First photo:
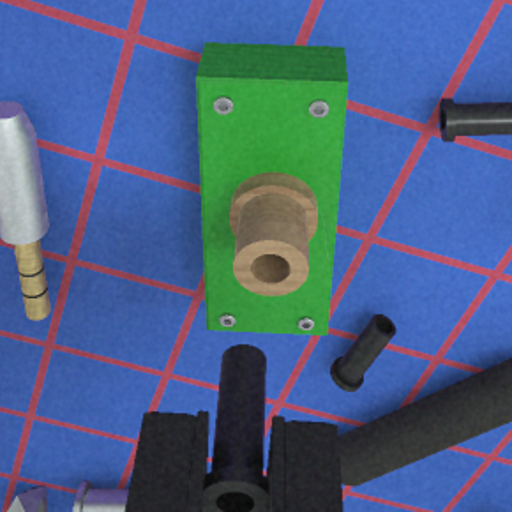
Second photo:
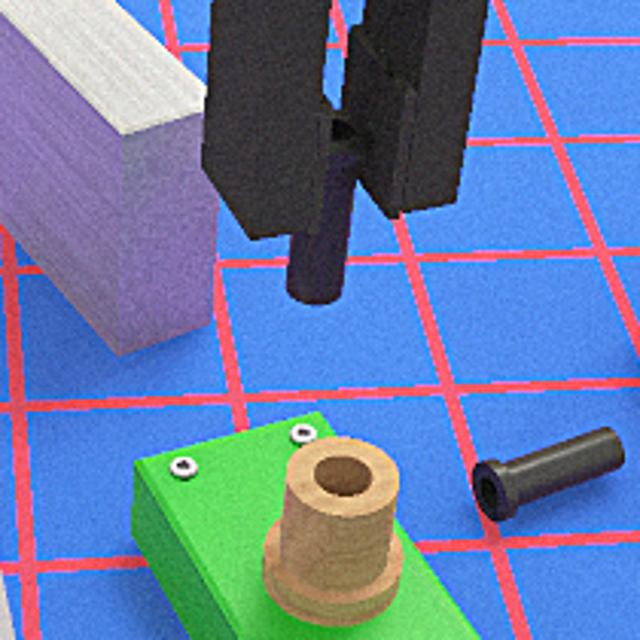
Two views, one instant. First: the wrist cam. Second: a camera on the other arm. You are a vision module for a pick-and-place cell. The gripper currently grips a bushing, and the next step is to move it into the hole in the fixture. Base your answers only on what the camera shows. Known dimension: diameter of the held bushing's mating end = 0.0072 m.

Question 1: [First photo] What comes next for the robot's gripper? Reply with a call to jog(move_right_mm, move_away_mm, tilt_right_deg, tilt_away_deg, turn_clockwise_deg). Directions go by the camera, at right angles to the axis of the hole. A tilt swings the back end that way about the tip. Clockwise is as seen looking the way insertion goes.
jog(3.6, 6.6, -1, 1, 0)
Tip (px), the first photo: [244, 359]
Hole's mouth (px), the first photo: [270, 268]
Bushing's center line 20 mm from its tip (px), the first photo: [236, 481]
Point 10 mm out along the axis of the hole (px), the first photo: [268, 308]
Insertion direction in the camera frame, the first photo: [0.05, -0.51, 0.86]
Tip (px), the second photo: [314, 288]
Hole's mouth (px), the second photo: [343, 475]
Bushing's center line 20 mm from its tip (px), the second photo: [329, 151]
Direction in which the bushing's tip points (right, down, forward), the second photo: [-0.07, 0.76, 0.64]
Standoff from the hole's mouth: 27.1 mm
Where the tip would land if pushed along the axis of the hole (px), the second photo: [297, 448]
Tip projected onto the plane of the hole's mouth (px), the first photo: [253, 242]
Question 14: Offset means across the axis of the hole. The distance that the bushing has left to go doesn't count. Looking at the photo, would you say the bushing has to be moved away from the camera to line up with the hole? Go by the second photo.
No
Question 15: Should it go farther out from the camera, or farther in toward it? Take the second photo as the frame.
Farther in toward the camera, 4.1 mm.
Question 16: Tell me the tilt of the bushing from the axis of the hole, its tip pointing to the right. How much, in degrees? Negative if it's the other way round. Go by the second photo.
0
